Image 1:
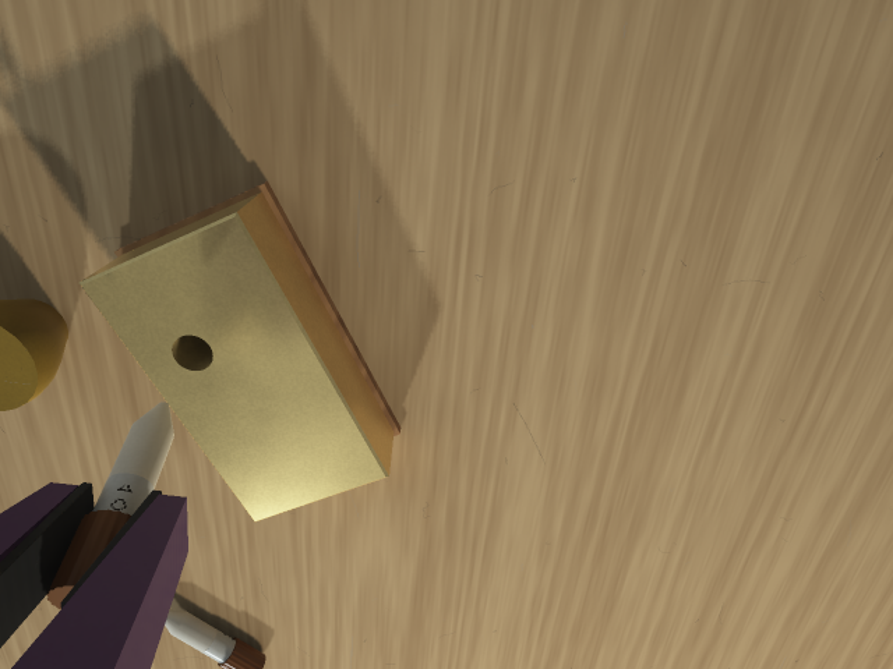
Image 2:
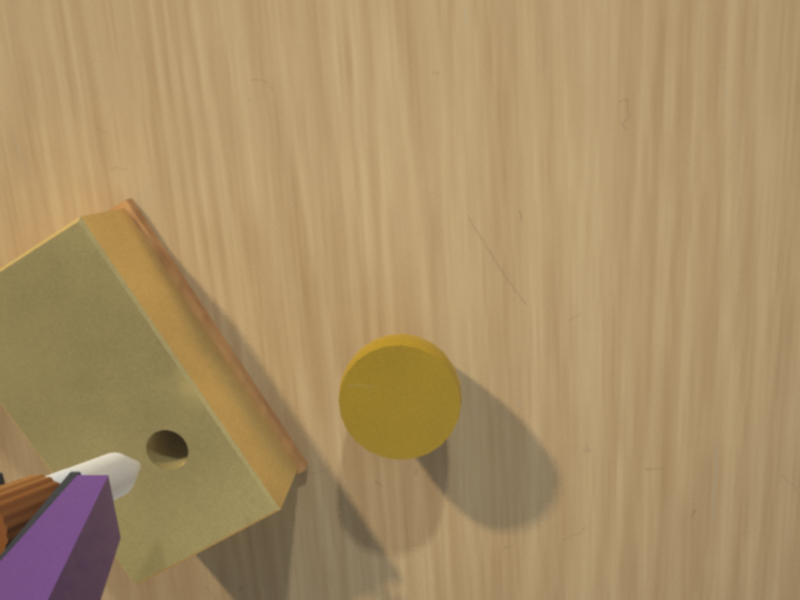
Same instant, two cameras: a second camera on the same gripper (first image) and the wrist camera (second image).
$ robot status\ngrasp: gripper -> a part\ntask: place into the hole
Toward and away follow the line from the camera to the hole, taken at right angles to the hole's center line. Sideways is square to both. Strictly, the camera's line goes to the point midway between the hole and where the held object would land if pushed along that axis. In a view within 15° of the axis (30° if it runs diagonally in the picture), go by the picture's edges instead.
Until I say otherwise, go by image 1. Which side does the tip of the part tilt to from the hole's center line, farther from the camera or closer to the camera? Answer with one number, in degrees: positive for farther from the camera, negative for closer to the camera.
-10

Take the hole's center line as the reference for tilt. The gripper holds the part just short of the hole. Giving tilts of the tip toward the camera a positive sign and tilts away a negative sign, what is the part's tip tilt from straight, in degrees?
+10°
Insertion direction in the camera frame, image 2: [0.05, -0.22, 0.97]
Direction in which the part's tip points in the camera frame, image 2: [0.13, 0.03, 0.99]
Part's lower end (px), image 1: (164, 405)
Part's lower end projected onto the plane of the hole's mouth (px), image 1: (191, 368)
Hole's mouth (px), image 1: (192, 353)
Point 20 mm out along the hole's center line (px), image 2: (128, 493)
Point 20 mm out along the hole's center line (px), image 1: (157, 396)
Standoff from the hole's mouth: 16.6 mm
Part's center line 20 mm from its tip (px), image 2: (76, 491)

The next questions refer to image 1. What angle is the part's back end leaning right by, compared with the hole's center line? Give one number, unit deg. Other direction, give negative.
+12
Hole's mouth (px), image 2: (167, 450)
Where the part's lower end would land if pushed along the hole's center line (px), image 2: (167, 432)
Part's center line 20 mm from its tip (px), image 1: (132, 480)

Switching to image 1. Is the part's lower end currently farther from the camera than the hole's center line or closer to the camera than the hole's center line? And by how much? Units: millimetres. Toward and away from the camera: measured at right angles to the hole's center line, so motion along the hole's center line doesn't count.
3.9 mm farther

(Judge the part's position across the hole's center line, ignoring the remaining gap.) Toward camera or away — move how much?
3.9 mm toward the camera.
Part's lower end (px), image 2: (135, 466)
